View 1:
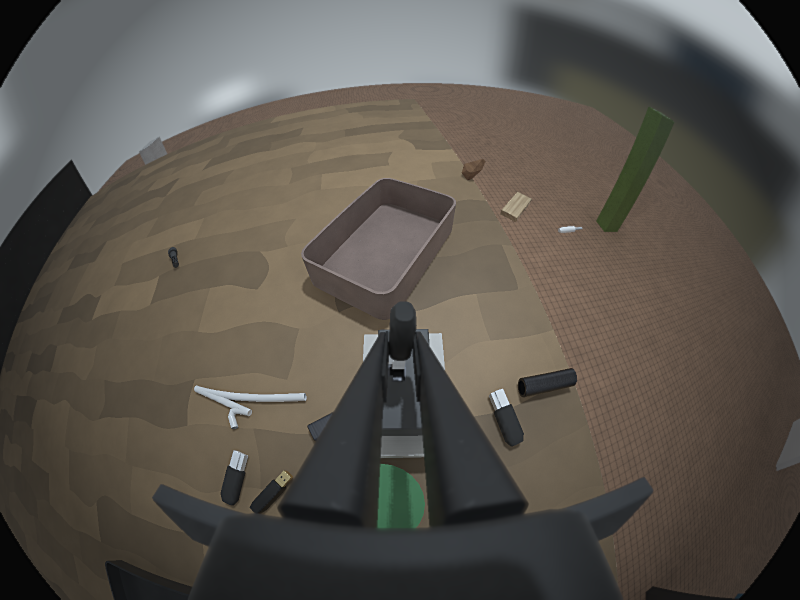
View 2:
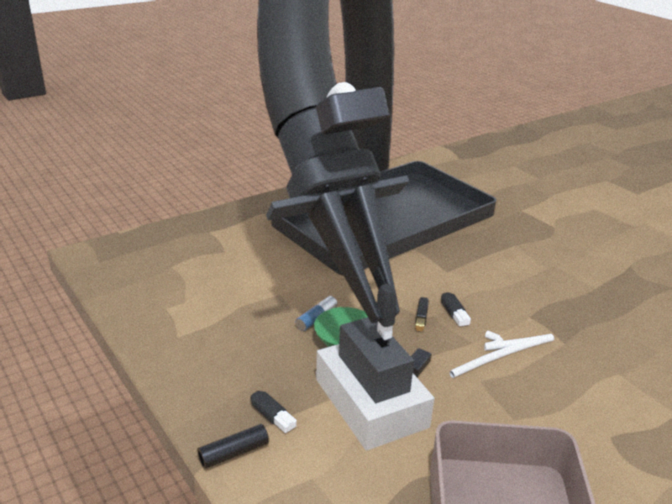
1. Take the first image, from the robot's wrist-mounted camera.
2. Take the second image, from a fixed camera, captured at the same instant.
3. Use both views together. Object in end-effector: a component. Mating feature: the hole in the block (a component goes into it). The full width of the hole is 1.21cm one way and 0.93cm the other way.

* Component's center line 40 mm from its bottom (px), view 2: (387, 296)
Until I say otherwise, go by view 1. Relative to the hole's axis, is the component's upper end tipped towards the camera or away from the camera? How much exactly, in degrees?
Away, 4.0 degrees
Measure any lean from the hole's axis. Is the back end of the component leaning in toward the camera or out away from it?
away
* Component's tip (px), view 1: (398, 360)
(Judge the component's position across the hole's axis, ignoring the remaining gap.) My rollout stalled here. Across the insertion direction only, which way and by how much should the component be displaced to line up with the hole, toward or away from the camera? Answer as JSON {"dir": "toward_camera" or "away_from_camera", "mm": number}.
{"dir": "toward_camera", "mm": 3.0}
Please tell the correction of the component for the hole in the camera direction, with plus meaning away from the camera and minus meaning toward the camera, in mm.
-3.0 mm
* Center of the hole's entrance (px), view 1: (398, 371)
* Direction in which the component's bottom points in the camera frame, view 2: [0.00, 0.79, 0.61]
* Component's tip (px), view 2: (384, 334)
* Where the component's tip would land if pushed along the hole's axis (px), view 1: (398, 366)
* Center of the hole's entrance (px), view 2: (381, 342)
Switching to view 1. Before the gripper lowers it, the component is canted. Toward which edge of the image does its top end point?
Right
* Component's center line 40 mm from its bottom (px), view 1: (403, 321)
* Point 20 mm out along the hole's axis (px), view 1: (398, 358)
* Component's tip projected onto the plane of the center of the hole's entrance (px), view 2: (383, 344)
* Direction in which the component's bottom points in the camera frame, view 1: [-0.06, 0.62, 0.78]
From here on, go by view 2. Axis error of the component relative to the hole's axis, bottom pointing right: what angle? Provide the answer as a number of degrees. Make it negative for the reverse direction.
+1.1
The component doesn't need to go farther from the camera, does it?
Yes, it does.
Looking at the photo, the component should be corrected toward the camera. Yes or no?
No
